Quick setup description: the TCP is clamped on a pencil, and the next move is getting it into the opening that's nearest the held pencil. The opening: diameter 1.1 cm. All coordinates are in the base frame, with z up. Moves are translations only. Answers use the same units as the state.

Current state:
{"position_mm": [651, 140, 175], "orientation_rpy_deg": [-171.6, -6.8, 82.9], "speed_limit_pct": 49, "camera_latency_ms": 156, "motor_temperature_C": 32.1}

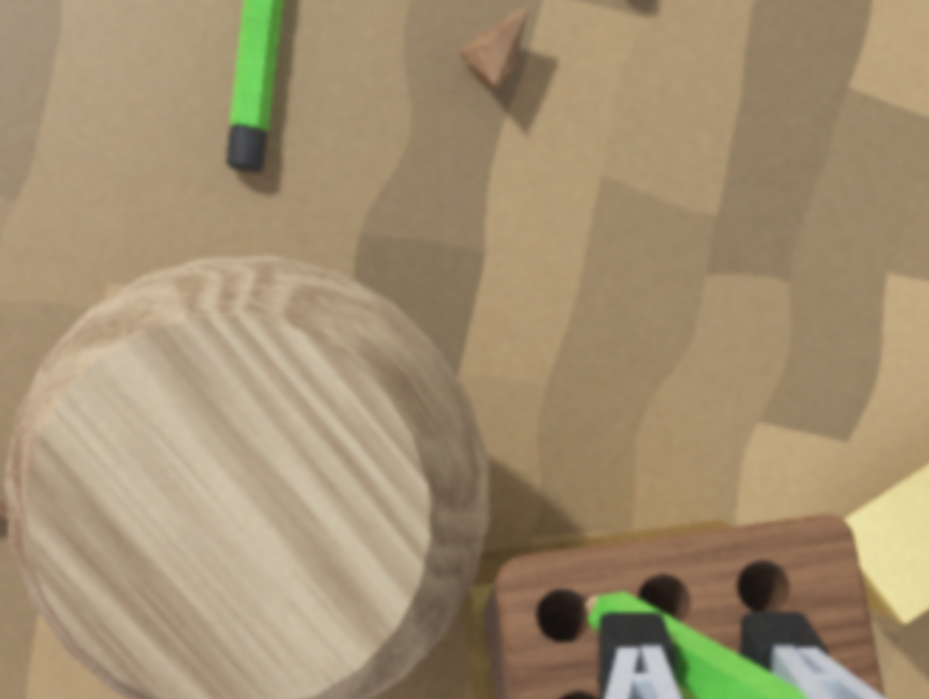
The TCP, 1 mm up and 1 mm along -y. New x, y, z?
[651, 139, 176]
